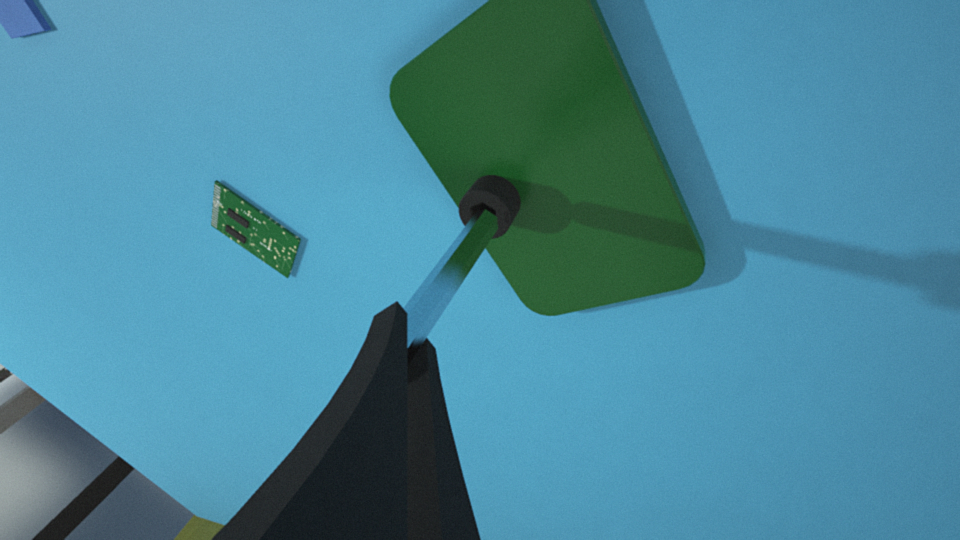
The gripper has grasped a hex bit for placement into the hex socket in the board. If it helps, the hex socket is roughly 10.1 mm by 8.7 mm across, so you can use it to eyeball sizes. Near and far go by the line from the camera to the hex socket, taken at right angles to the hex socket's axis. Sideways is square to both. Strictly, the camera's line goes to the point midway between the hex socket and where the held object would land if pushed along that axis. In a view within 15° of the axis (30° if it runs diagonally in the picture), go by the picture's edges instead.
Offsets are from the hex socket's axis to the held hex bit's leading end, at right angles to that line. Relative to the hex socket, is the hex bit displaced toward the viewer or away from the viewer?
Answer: Toward the viewer
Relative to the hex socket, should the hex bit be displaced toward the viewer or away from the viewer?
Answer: Away from the viewer
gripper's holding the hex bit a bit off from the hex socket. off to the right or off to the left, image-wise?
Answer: to the right
